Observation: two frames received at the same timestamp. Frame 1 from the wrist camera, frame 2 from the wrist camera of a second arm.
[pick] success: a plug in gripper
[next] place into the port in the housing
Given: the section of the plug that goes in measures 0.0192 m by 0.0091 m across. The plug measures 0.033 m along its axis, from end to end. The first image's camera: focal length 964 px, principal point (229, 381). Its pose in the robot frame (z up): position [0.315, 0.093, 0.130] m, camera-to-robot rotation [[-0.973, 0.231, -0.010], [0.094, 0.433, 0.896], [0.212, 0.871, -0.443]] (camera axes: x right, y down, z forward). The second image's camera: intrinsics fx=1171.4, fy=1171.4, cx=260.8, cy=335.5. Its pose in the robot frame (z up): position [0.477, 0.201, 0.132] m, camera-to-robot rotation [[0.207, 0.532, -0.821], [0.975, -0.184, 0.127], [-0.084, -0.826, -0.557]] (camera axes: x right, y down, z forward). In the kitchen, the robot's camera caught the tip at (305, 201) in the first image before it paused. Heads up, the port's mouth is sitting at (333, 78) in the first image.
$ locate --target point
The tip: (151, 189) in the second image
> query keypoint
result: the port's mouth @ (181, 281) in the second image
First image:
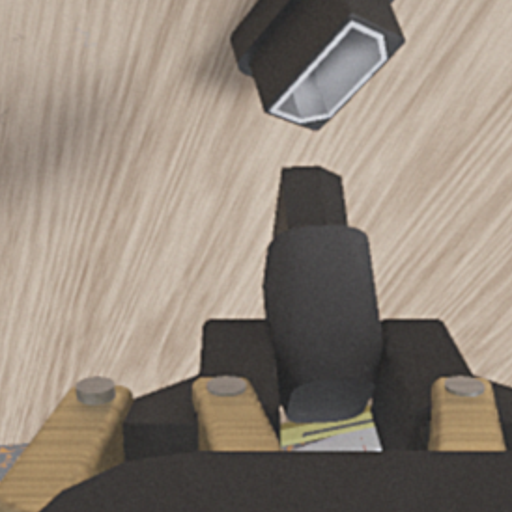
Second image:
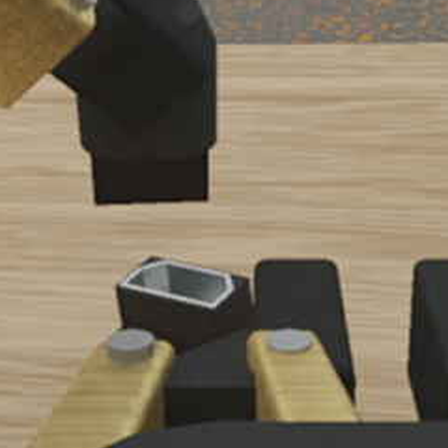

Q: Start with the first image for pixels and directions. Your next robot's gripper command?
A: Tilt the plug's tail end 9° right and 3° to the near side, pivoting on its tip. Turn it 35° clockwise, as seen from its tail end. Move the plug 10.2 mm right and 5.9 mm to the far side. Then slide it straight in.
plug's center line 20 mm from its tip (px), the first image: (319, 320)
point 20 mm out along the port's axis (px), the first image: (366, 171)
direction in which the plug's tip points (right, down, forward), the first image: [-0.07, -0.93, 0.37]
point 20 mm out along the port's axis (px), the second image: (168, 187)
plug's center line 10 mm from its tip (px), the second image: (148, 138)
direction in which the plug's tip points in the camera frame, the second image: [-0.02, 0.75, 0.66]
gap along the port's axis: 25.6 mm
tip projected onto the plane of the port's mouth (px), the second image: (170, 315)
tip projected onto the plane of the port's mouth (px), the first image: (267, 77)
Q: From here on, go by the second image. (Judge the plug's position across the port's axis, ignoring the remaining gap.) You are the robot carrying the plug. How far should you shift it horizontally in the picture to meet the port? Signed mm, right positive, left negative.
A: +3.0 mm
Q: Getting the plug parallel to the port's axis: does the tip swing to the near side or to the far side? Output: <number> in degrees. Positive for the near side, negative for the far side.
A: 8
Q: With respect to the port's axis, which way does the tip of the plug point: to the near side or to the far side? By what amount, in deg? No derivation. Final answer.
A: far side, 8°
